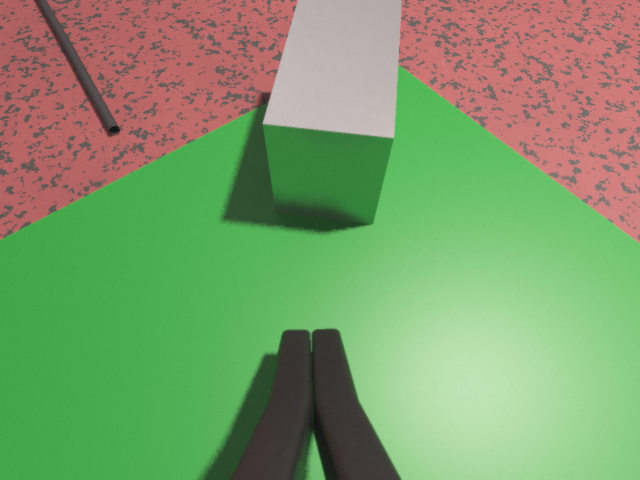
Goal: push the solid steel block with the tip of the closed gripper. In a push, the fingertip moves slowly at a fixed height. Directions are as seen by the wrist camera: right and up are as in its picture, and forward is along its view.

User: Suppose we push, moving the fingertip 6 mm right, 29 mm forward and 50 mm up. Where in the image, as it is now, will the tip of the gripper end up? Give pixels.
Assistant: (328, 188)

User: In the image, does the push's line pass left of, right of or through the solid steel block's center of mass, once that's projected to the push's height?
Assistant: Through it

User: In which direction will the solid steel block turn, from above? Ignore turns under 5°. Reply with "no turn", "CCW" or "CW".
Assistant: no turn
